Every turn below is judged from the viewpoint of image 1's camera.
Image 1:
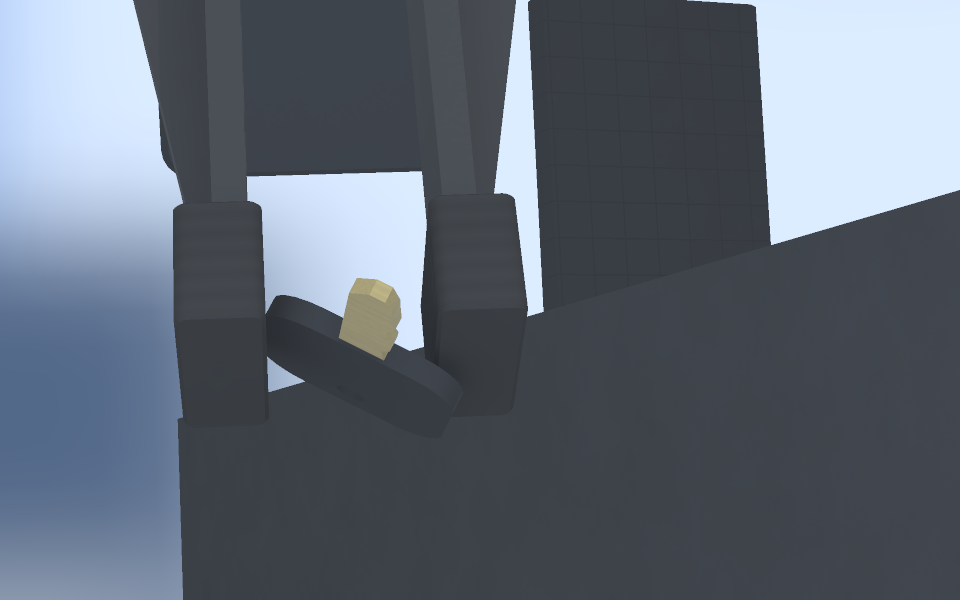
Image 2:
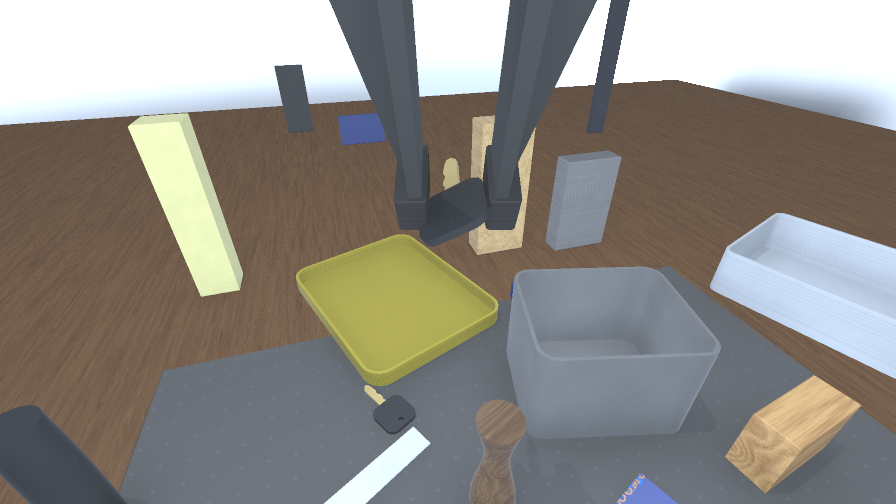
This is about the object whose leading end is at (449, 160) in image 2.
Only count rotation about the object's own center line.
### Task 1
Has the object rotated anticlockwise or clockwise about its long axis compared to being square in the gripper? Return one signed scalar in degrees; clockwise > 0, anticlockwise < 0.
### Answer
+29.2
